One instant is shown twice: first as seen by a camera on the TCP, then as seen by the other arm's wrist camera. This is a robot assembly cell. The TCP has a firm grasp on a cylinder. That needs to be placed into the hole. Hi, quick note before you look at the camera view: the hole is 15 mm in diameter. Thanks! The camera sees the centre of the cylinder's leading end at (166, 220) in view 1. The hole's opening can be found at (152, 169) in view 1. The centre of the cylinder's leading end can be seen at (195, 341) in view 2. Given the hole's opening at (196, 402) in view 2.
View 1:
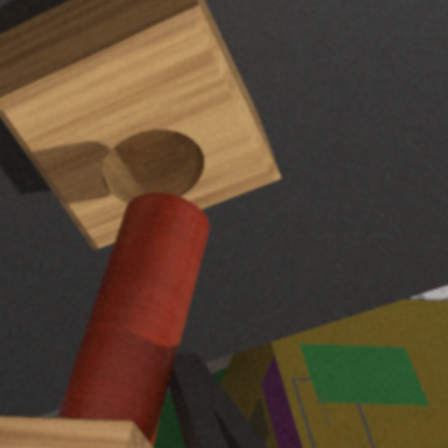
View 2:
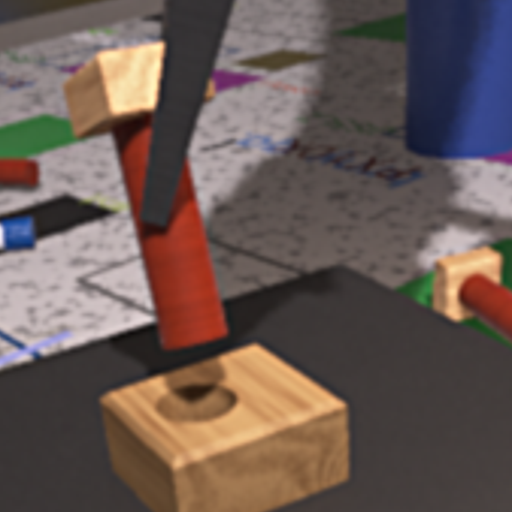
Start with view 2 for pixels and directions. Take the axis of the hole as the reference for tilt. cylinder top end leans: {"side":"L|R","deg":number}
{"side":"L","deg":6}
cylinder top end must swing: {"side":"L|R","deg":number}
{"side":"R","deg":6}
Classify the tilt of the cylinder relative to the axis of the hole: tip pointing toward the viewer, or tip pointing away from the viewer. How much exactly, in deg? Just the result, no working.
21° toward
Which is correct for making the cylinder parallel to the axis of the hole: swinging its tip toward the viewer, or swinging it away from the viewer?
away
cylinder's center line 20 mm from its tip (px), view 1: (131, 338)
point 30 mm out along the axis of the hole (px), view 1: (187, 325)
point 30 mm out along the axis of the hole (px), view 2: (176, 243)
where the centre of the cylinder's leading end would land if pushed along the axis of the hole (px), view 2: (202, 402)
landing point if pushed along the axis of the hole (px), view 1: (153, 163)
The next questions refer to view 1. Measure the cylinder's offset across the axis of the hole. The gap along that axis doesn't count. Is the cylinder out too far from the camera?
No
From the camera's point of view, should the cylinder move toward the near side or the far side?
Toward the far side.
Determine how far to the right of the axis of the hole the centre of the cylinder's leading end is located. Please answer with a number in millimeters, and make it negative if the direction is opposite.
0.3
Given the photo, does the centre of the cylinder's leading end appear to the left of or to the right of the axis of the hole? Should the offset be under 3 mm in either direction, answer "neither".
neither
